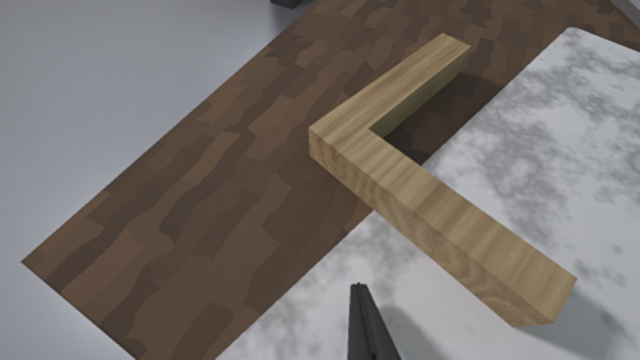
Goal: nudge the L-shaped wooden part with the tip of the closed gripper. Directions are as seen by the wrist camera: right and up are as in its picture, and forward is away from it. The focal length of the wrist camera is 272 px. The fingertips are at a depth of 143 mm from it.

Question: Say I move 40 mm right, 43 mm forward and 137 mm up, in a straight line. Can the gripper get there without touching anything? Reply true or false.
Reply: false
